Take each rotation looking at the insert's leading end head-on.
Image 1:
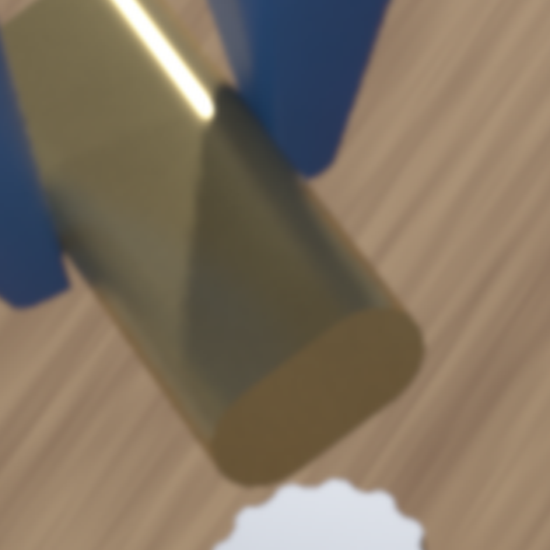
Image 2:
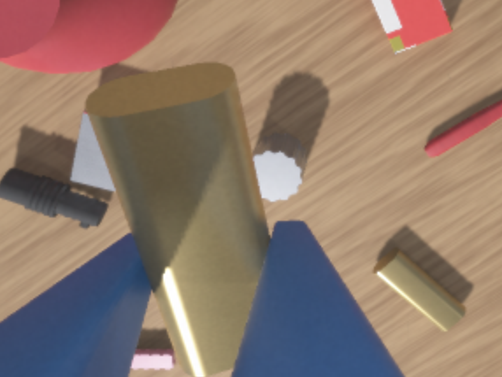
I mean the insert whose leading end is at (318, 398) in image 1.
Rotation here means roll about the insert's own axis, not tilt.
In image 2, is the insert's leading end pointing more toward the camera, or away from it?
Toward
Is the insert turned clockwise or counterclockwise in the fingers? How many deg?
16° counterclockwise
